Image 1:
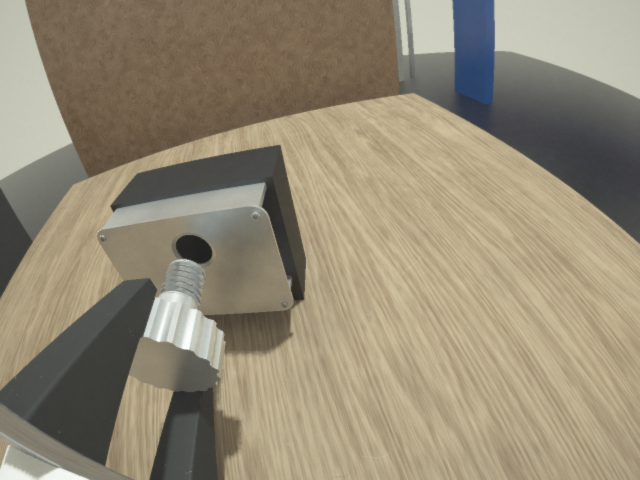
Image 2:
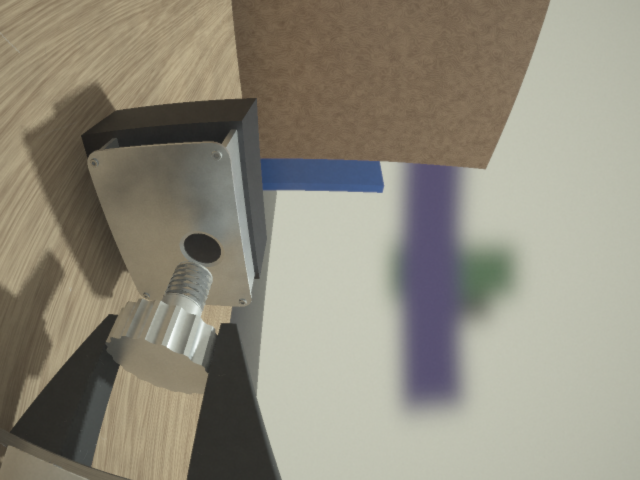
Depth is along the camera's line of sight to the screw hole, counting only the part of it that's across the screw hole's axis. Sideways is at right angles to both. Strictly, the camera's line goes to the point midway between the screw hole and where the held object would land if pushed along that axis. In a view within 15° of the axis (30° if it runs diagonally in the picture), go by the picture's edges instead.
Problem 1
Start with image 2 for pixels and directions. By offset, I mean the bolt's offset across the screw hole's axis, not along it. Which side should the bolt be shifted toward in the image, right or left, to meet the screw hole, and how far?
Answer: Left, 1 mm
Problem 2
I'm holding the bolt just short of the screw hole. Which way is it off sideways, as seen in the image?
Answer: Right.
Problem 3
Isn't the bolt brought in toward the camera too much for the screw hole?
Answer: No
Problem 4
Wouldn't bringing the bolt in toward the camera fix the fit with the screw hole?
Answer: Yes
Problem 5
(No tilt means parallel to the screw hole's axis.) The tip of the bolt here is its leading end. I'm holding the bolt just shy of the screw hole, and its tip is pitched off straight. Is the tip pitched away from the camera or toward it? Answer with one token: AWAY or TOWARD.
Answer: TOWARD
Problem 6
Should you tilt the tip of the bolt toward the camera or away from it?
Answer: away
